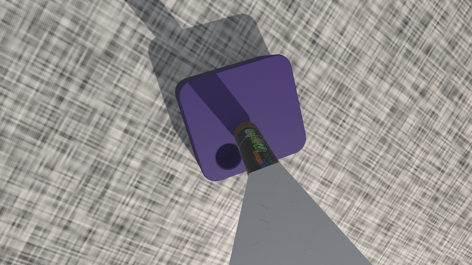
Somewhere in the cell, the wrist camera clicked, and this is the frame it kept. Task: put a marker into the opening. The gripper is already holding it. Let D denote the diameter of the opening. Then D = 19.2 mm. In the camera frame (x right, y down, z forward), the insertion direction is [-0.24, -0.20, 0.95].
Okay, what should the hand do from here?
Tilt the marker's rear end 9° right and 6° up in the image, pivoting on its leading end. Shift the marker 12 mm left and 18 mm down in the image. Then guide it straight in.

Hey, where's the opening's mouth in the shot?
[228, 156]

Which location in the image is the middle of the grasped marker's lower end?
[246, 133]

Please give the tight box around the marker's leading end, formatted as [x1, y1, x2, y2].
[235, 122, 257, 143]

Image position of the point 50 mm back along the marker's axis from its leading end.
[260, 162]

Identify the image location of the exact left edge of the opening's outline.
[216, 157]

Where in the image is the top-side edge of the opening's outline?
[228, 143]

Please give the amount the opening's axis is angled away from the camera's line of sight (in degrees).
22°

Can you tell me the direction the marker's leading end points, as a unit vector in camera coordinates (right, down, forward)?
[-0.09, -0.32, 0.94]

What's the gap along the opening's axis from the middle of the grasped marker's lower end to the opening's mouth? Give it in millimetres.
5 mm

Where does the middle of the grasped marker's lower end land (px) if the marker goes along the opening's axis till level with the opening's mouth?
[244, 131]

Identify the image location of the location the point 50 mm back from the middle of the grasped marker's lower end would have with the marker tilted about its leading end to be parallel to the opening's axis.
[274, 152]
